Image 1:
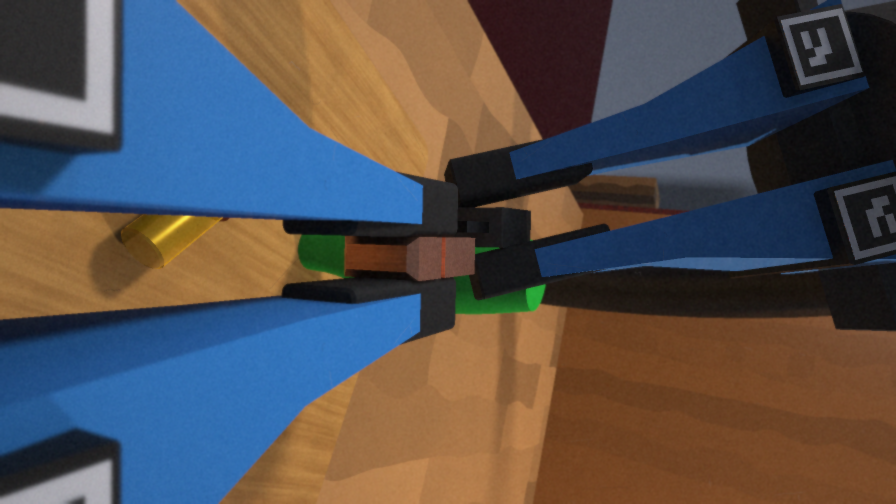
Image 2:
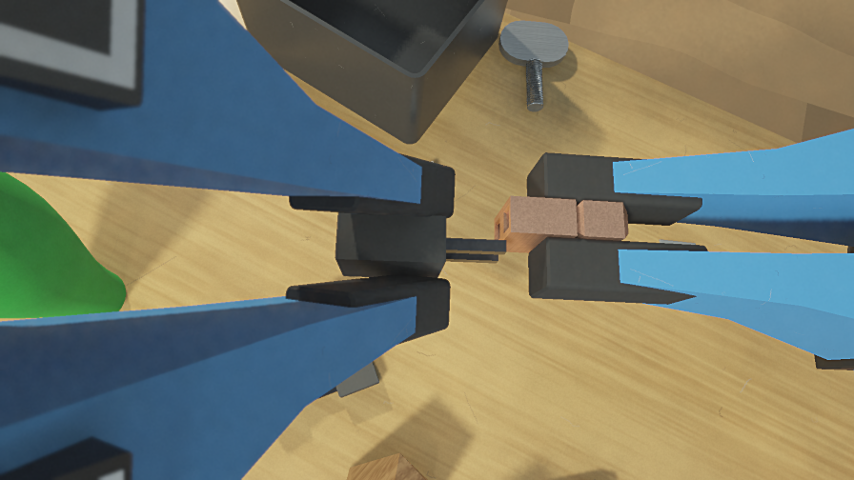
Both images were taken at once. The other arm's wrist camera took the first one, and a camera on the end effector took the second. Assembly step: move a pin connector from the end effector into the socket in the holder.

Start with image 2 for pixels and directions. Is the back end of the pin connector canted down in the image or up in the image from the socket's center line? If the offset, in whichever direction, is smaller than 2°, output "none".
none

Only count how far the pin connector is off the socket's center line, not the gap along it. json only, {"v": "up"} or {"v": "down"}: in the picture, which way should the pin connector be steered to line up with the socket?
{"v": "up"}

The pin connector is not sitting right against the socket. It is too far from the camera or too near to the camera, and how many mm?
Too near to the camera, by 2.0 mm.

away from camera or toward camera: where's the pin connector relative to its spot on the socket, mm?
toward camera, 2.0 mm

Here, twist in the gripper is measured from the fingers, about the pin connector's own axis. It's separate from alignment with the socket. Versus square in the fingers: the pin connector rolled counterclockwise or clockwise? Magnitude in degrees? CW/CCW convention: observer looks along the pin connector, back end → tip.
Counterclockwise, 16°
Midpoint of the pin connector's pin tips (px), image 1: (444, 226)
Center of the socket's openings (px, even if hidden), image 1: (441, 254)
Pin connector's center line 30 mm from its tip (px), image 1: (496, 228)
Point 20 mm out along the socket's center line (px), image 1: (480, 252)
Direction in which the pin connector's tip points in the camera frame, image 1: [-0.44, 0.03, -0.90]
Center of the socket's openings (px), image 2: (501, 225)
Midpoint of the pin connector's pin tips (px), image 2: (501, 252)
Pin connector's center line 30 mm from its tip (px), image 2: (352, 246)
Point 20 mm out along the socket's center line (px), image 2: (404, 219)
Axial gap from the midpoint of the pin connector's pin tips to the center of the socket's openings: 0.2 mm
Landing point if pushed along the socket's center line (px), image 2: (502, 252)
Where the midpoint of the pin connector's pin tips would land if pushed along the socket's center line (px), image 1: (443, 226)
